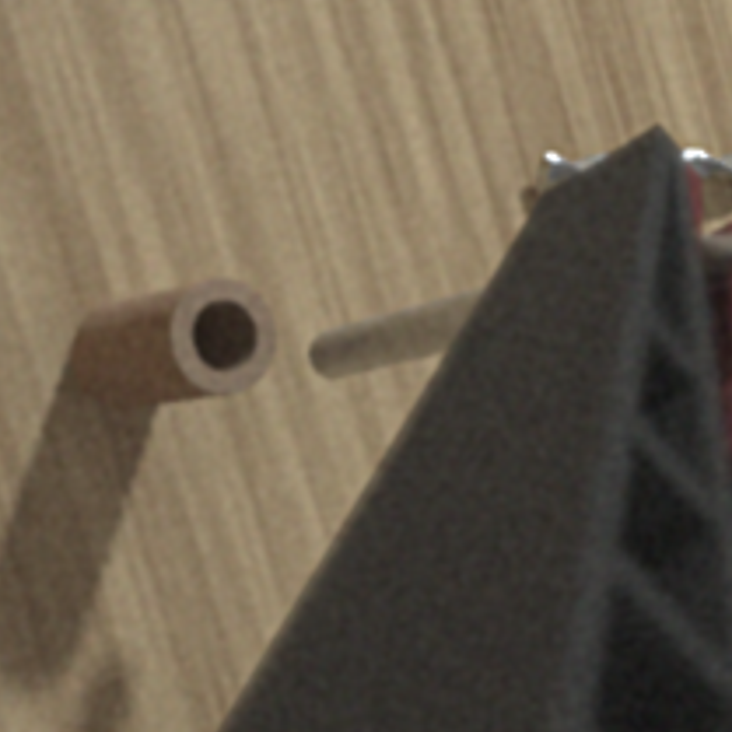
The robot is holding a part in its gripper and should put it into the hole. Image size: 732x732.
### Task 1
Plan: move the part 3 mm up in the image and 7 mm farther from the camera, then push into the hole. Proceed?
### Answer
No. That move goes the wrong way. Swing the part's back end 3 deg down in the image, pivoting on its leading end. Move the part 3 mm up in the image and 7 mm closer to the camera. Then push it straight in.

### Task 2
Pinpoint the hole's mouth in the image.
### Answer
(225, 335)

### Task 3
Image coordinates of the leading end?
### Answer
(328, 355)

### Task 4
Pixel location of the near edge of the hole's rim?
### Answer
(191, 341)

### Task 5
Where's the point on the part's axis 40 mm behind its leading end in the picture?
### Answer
(698, 259)

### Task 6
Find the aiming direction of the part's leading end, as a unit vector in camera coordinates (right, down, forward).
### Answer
[-0.66, 0.19, 0.73]

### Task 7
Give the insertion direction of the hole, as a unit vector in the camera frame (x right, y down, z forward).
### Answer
[-0.67, 0.14, 0.73]

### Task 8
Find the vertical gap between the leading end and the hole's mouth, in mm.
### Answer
2 mm

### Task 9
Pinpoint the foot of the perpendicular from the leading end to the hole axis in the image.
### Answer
(237, 333)

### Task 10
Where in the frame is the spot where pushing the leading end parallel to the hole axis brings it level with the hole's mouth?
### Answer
(315, 357)
